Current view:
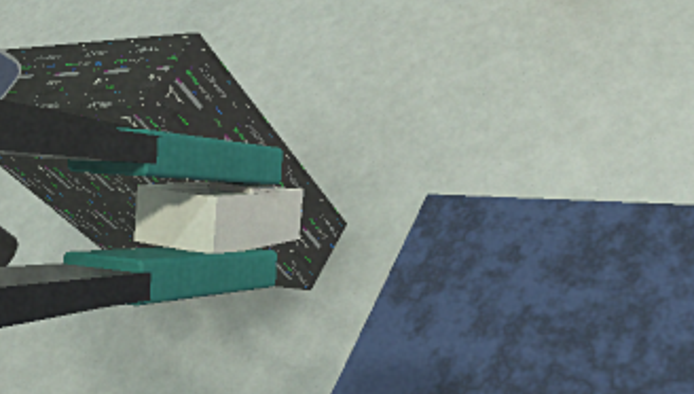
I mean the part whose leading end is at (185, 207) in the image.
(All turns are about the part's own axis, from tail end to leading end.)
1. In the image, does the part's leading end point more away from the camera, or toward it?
Away
